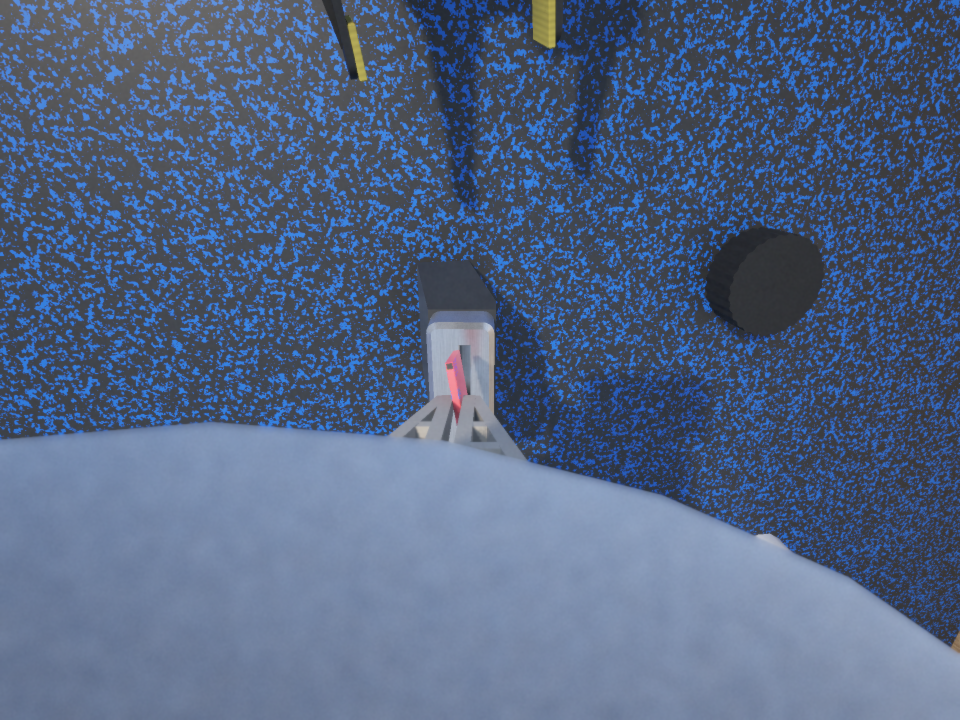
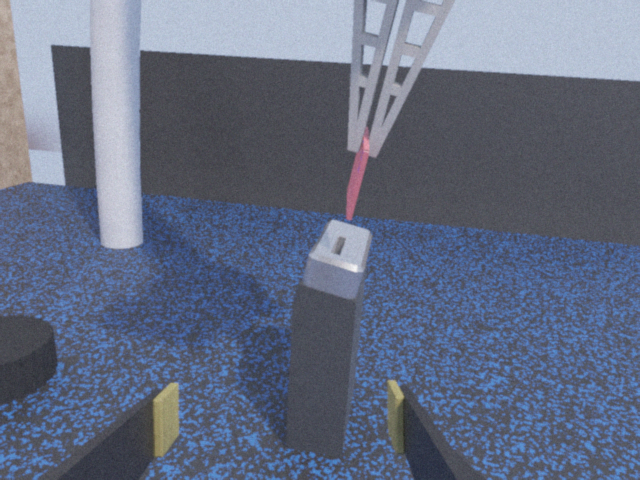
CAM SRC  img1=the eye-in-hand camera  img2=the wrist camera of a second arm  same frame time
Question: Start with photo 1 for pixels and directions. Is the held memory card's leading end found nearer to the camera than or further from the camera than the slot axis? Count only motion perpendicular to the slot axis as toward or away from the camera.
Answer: nearer

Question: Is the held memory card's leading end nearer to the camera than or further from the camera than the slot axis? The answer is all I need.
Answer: nearer

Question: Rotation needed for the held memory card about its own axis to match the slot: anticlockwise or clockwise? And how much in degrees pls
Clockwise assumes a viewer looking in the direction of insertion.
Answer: 10 degrees clockwise

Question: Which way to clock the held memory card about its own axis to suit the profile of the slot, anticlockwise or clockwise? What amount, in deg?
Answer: 10 degrees clockwise

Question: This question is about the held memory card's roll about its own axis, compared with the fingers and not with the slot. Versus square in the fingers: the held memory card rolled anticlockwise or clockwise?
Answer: anticlockwise

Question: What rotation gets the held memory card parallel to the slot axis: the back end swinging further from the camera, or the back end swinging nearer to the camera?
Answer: further

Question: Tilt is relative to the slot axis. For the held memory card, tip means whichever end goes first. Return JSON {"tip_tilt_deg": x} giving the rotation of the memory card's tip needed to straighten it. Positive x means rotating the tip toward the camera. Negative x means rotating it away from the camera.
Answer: {"tip_tilt_deg": 16}
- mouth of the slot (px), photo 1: [465, 377]
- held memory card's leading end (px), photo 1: [462, 385]
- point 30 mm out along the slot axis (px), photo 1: [460, 417]
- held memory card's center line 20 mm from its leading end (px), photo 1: [459, 397]
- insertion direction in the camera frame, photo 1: [0.01, -0.40, 0.92]
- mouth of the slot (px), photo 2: [339, 244]
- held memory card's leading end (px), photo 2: [349, 204]
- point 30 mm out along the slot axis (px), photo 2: [356, 183]
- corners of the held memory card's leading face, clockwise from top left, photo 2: [347, 190], [351, 191], [351, 220], [346, 219]
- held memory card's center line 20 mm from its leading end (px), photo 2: [359, 164]
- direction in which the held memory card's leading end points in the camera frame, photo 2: [-0.18, 0.79, 0.59]
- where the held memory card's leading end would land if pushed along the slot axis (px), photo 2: [336, 249]
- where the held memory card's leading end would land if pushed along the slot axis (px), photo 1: [465, 359]
